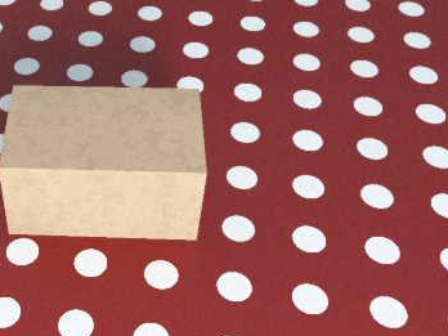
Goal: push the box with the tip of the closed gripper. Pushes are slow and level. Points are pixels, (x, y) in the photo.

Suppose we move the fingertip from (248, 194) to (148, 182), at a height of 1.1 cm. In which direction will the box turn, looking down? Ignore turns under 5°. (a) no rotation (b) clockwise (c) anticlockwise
a
